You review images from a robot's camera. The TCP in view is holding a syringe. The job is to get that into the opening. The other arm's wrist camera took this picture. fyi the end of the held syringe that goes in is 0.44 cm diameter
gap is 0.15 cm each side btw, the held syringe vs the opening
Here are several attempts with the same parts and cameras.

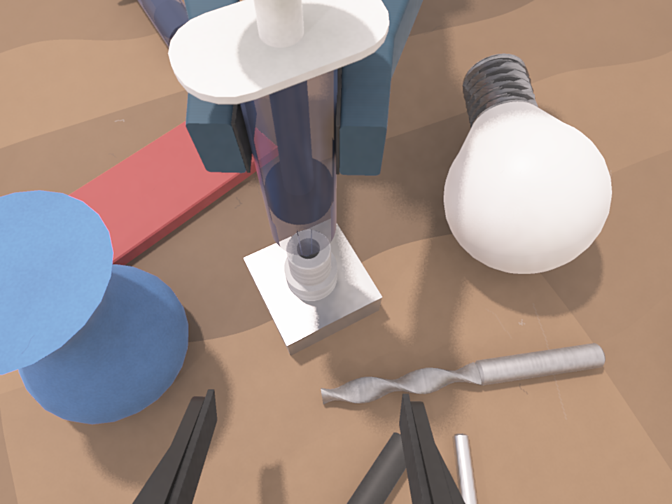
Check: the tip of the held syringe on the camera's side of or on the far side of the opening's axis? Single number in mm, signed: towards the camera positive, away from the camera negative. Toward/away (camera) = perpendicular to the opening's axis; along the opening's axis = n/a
1.0

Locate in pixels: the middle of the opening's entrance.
[308, 248]

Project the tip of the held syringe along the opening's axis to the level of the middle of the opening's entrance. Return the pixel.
[306, 251]

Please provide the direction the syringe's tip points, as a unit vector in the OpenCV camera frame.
[0.00, 0.45, 0.89]

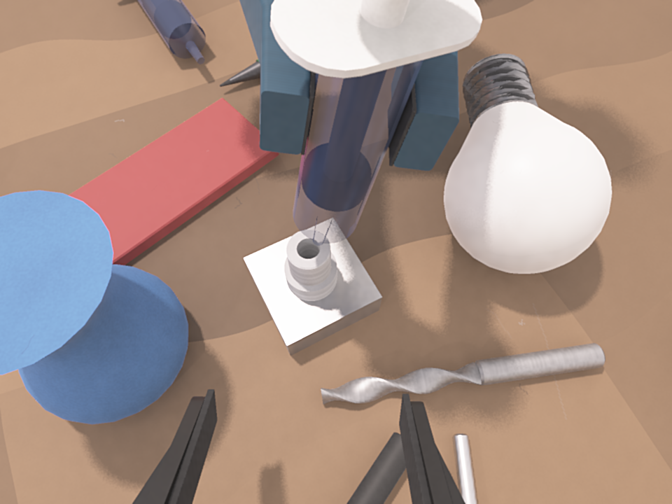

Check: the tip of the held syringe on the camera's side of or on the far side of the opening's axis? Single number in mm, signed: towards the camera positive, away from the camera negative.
-1.0

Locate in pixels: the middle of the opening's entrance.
[308, 248]

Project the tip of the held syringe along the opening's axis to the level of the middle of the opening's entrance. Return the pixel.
[318, 244]

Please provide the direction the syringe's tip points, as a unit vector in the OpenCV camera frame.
[-0.16, 0.45, 0.88]

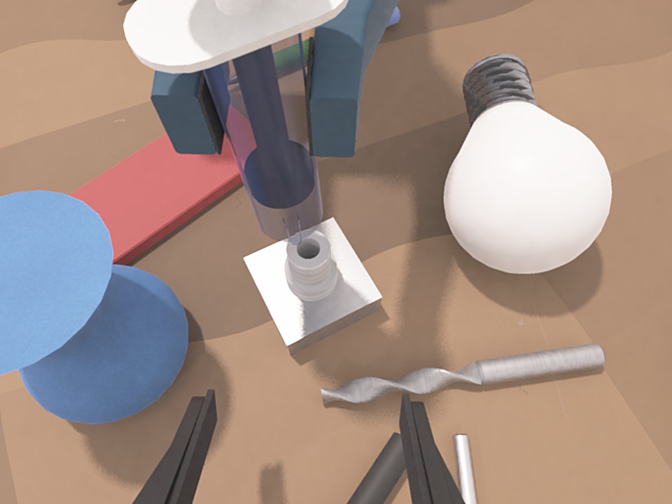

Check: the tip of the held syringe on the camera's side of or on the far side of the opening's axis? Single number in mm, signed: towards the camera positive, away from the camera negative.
-1.4

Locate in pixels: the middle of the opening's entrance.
[308, 248]

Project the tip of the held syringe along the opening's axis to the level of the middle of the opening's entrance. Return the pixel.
[297, 246]

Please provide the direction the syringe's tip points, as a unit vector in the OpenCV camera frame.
[0.04, 0.46, 0.89]

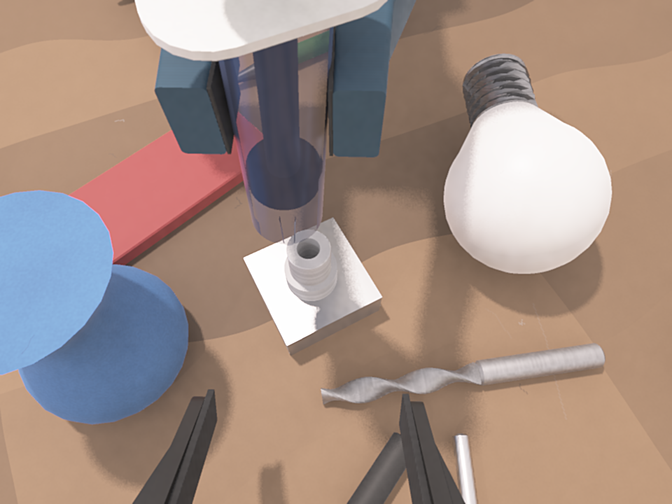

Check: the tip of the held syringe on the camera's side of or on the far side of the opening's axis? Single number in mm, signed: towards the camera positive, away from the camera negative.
2.3

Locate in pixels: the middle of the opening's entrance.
[308, 248]

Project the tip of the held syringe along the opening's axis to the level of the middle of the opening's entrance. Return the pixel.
[292, 257]

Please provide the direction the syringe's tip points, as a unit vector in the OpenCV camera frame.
[-0.06, 0.44, 0.90]

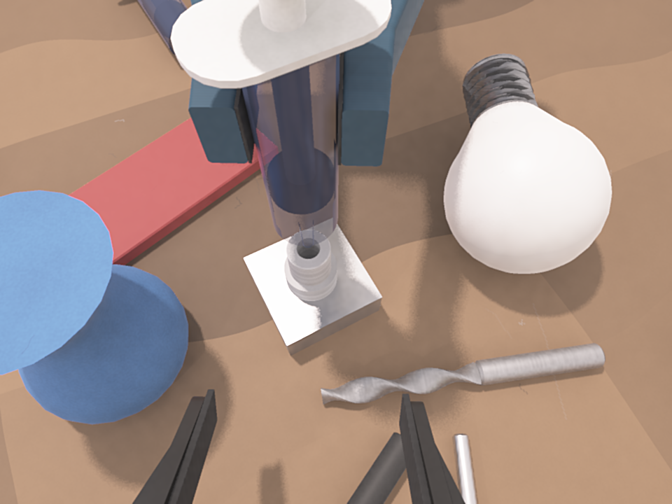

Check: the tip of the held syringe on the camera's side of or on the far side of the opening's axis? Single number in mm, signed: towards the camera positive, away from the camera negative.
-1.3

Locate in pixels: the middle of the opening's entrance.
[308, 248]

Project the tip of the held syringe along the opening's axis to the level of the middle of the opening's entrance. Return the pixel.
[308, 244]

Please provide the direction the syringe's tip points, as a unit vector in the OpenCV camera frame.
[0.00, 0.45, 0.89]

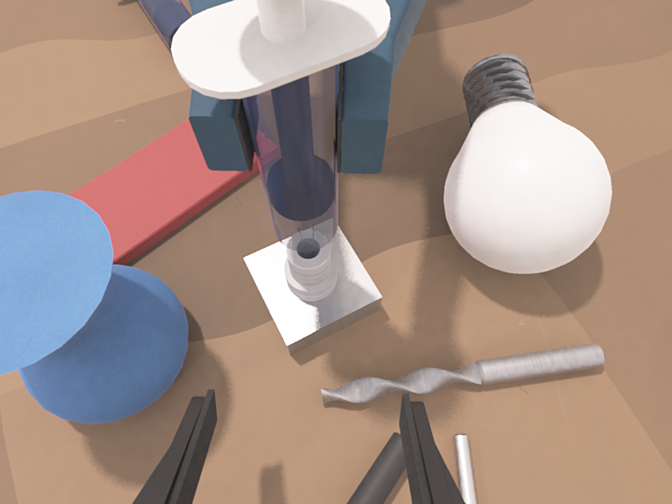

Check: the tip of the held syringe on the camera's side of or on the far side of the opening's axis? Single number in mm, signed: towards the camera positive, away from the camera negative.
0.0

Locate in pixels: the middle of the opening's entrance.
[308, 248]

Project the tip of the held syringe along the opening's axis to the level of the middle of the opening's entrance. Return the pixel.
[308, 248]

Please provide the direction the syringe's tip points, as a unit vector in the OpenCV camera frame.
[0.00, 0.45, 0.89]
